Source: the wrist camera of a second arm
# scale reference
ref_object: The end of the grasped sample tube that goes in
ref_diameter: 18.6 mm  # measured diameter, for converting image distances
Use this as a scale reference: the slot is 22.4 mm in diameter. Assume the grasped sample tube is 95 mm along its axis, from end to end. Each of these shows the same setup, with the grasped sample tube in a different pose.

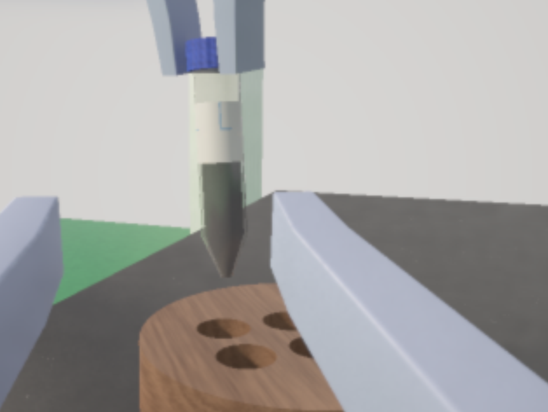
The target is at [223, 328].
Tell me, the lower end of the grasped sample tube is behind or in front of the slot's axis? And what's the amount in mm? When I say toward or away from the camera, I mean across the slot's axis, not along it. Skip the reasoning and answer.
Behind, 2 mm

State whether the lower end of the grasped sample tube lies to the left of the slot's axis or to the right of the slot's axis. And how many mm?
Right, 1 mm
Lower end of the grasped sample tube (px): [226, 276]
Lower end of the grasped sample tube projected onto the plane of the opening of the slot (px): [226, 326]
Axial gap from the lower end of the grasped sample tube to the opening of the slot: 21 mm

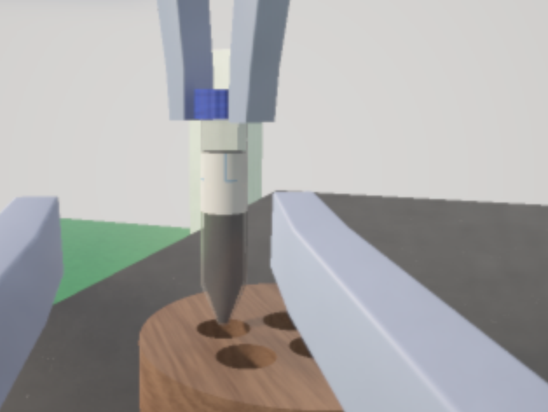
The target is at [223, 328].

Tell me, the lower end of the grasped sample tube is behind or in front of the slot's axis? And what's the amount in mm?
0 mm

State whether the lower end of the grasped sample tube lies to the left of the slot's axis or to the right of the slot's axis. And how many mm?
0 mm
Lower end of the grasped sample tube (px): [223, 323]
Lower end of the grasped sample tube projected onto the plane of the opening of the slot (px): [223, 328]
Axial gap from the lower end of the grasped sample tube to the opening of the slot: 2 mm

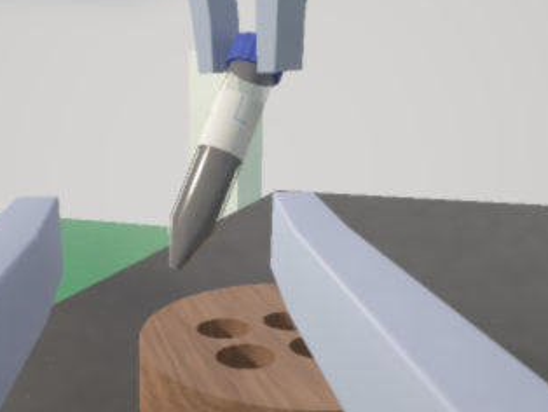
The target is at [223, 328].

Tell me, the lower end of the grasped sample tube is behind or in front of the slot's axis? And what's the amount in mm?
In front, 20 mm

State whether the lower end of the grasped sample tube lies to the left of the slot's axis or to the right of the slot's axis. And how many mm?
Left, 19 mm
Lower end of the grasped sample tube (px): [175, 269]
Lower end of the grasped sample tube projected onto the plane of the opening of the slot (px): [175, 348]
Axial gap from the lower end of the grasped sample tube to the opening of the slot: 30 mm

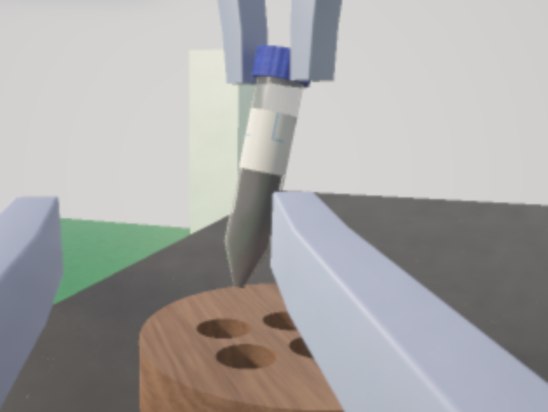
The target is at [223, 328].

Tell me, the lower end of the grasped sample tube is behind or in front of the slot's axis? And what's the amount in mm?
In front, 3 mm

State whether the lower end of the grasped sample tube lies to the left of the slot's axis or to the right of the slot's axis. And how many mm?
Right, 6 mm
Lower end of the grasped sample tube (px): [239, 286]
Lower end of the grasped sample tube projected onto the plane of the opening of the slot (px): [238, 331]
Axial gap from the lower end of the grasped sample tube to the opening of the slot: 19 mm
